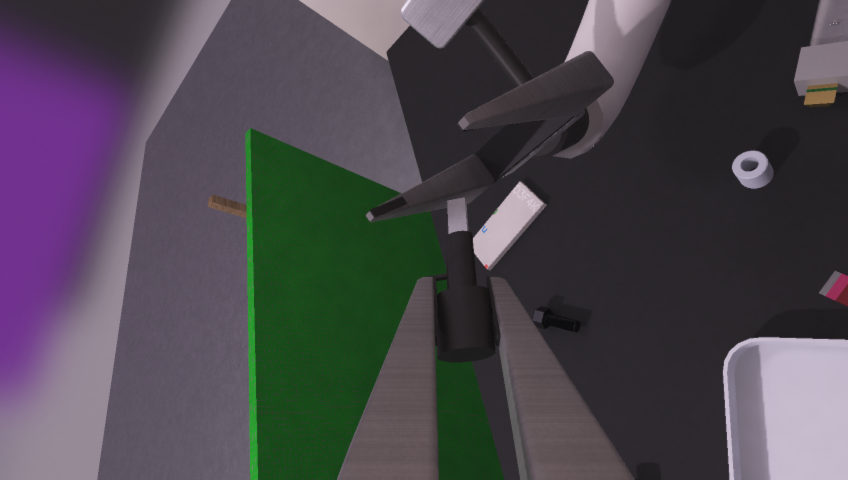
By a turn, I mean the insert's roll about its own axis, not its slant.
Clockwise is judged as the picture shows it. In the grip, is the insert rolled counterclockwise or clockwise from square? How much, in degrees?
15.5° counterclockwise

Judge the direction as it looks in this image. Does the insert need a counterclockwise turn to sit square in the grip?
No

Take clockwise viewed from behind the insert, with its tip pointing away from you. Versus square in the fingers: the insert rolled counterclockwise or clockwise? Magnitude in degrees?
15.5° counterclockwise
